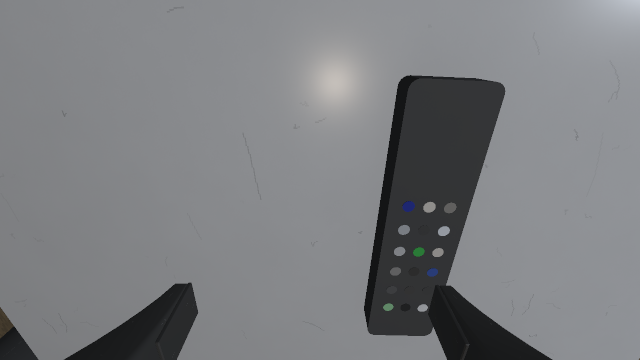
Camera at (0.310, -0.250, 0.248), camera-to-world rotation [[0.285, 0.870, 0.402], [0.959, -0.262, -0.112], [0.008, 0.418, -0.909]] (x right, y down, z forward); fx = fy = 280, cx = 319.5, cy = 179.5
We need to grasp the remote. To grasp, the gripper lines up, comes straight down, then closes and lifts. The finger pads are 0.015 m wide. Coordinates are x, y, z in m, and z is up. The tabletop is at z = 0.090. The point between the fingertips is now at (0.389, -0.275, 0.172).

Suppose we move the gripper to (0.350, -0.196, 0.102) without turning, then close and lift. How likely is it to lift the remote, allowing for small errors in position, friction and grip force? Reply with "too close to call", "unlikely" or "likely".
likely
